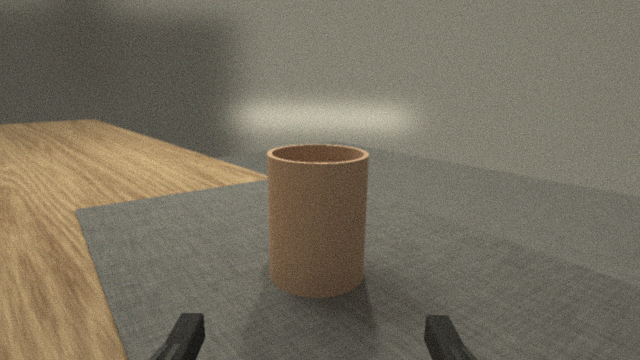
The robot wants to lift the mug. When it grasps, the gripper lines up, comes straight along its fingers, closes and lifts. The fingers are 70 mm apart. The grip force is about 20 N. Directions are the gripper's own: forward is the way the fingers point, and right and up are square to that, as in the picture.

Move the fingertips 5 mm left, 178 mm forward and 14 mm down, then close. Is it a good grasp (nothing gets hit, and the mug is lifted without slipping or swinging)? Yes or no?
No

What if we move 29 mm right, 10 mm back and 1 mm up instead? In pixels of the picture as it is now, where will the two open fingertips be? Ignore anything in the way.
(293, 345) and (531, 346)

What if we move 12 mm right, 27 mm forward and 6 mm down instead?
(255, 297) and (435, 298)

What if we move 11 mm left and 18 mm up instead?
(166, 274) and (394, 276)
